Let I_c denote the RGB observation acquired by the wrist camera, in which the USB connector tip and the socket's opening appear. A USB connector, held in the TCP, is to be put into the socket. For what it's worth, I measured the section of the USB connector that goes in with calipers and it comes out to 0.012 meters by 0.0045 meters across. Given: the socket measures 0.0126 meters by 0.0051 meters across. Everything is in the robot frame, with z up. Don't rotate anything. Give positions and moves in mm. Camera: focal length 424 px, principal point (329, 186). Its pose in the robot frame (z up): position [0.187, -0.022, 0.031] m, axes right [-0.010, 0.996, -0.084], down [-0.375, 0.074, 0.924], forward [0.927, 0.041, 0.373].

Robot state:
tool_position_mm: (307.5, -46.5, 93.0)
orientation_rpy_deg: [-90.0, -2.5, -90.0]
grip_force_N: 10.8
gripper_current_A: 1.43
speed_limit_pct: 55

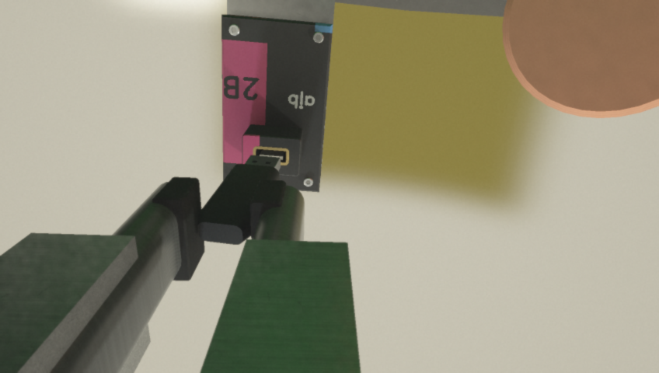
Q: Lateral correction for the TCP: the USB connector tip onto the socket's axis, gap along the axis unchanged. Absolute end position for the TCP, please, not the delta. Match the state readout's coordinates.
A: (307.5, -45.4, 93.5)
